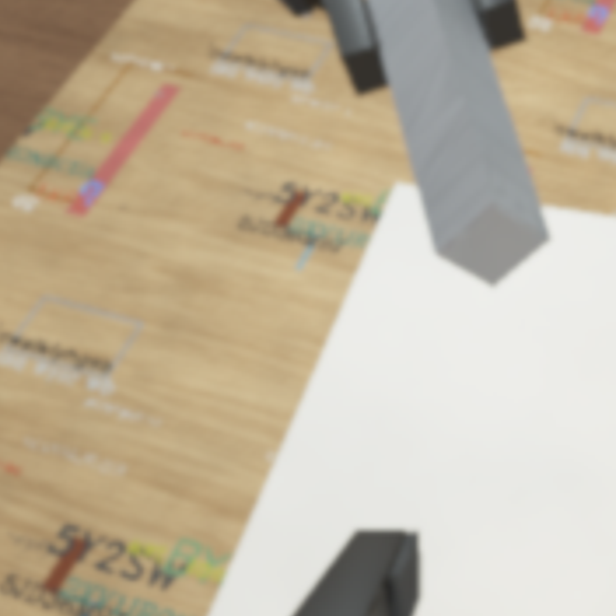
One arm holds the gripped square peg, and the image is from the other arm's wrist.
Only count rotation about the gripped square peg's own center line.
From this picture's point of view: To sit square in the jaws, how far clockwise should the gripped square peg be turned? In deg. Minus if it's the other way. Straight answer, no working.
30.6
